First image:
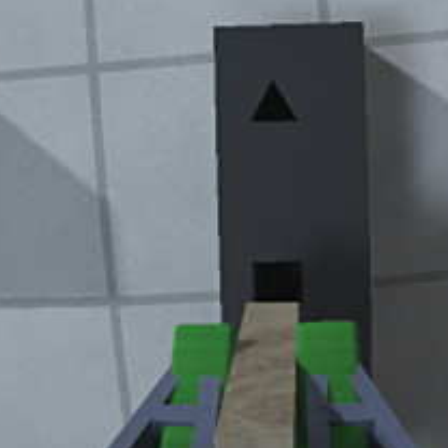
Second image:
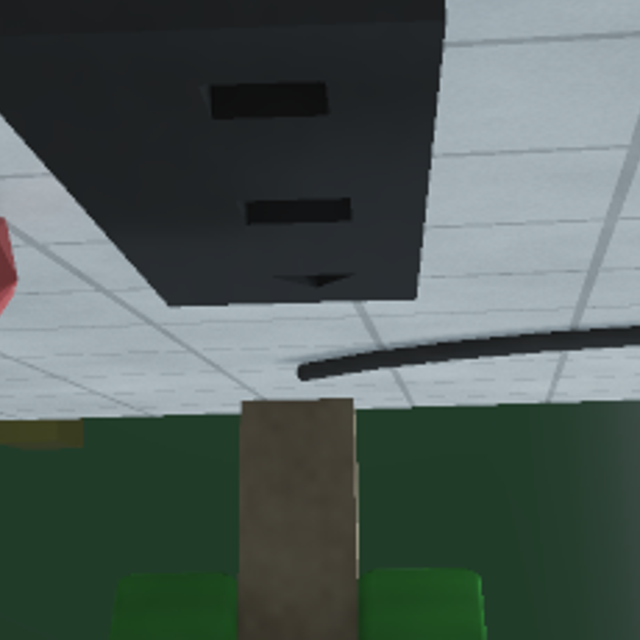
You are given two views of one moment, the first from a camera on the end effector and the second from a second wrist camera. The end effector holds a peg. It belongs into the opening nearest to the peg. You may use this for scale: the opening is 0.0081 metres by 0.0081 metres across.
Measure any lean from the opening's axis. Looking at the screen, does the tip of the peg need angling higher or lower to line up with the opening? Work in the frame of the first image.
Lower

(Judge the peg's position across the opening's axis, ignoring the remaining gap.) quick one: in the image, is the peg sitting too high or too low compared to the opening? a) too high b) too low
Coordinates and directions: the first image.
b
